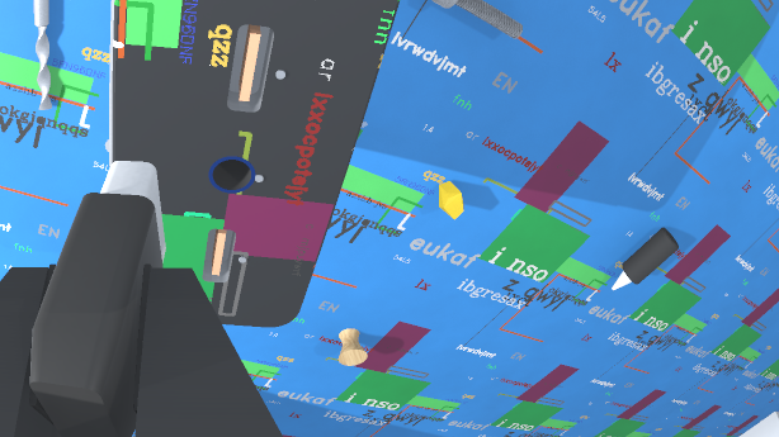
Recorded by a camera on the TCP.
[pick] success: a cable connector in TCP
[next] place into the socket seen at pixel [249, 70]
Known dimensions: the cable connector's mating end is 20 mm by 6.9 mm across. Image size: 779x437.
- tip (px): (140, 209)
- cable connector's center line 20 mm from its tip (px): (109, 313)
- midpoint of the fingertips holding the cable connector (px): (109, 289)
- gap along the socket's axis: 39.0 mm
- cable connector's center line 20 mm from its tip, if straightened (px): (124, 308)
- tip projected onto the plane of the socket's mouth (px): (162, 88)

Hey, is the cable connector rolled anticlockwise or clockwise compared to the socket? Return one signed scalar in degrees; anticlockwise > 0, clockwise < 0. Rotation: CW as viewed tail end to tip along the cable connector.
7

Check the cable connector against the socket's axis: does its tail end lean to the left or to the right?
left

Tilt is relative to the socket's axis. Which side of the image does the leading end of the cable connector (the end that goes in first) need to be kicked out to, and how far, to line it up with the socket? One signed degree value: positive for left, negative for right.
6°

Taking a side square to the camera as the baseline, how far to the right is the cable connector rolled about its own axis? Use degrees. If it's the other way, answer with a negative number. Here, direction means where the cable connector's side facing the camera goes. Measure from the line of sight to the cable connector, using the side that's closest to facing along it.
-19

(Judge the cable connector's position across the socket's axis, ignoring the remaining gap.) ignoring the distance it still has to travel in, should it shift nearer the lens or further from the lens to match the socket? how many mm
nearer the lens, 5.7 mm

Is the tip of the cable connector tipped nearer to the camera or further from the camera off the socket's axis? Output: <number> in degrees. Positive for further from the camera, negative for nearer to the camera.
-4
